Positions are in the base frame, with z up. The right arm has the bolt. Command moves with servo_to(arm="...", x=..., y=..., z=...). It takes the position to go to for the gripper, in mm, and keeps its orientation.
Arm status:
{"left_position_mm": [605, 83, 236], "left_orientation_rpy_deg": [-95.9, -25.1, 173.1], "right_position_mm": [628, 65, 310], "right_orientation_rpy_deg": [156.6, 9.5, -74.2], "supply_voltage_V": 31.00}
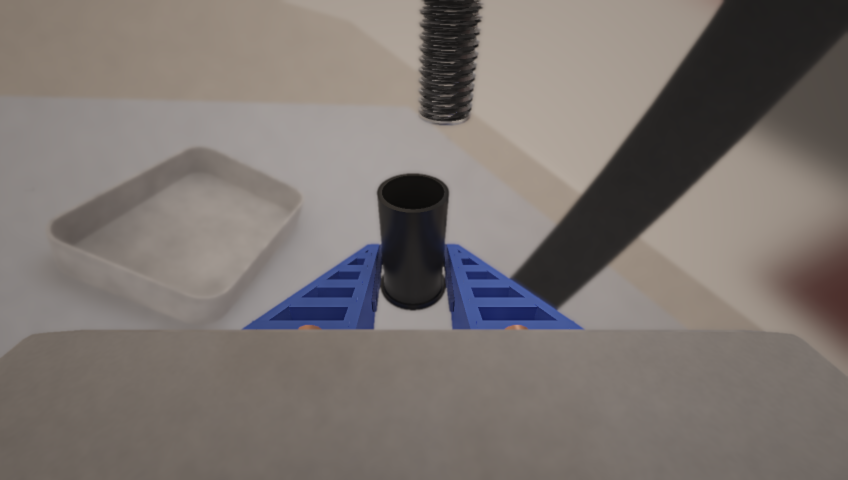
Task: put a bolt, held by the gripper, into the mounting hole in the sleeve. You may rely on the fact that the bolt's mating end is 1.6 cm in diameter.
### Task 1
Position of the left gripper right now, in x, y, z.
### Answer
[605, 83, 236]
